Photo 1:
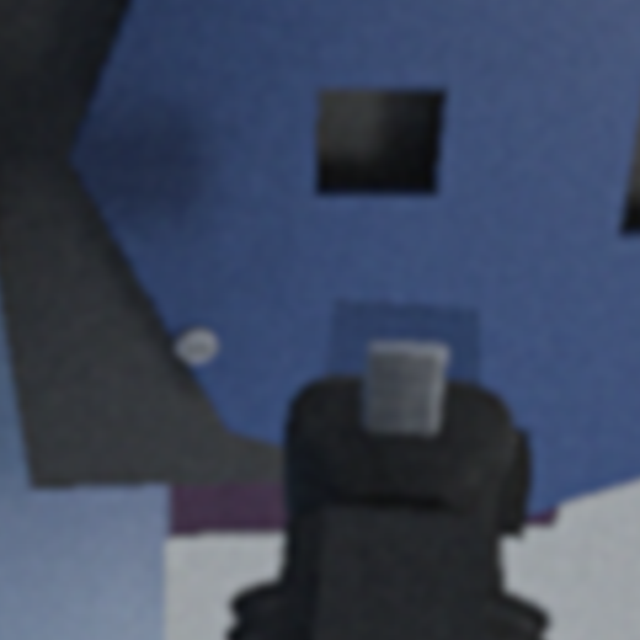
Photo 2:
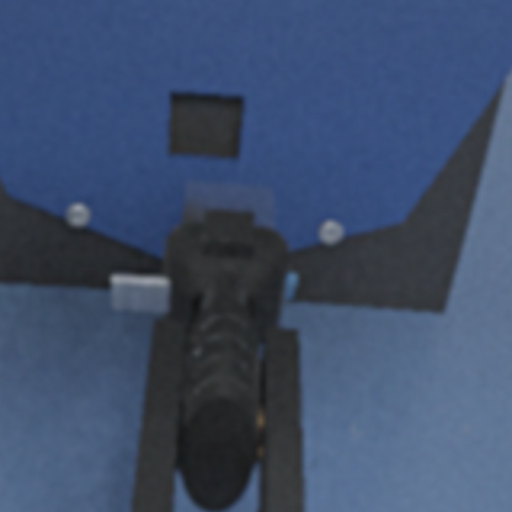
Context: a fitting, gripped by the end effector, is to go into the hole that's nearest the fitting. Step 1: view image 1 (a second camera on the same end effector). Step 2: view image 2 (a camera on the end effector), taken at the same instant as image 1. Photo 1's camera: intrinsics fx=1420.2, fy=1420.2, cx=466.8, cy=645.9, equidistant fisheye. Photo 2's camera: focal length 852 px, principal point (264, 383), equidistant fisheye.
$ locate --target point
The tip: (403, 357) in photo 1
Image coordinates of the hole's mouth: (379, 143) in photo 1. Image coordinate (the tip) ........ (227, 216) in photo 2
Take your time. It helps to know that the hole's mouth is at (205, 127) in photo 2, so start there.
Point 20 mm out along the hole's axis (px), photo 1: (391, 222)
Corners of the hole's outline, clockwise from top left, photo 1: (316, 87), (447, 88), (438, 197), (313, 198)
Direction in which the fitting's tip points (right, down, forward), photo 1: [0.00, -0.76, 0.66]
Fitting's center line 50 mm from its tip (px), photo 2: (218, 424)
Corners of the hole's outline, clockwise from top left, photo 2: (170, 90), (245, 96), (239, 162), (167, 157)
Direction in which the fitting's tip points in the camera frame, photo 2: [-0.01, -0.75, 0.66]
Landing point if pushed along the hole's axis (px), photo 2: (230, 128)
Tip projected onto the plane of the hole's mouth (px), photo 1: (377, 181)
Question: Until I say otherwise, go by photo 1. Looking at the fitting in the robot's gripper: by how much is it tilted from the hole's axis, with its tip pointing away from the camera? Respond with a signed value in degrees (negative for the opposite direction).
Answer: 1
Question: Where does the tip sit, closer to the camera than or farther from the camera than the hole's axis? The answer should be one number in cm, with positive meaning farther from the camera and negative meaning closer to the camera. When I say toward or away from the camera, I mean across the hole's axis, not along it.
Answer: 0.58
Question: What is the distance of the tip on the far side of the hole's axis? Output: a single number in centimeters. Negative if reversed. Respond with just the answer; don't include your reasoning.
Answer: 0.58
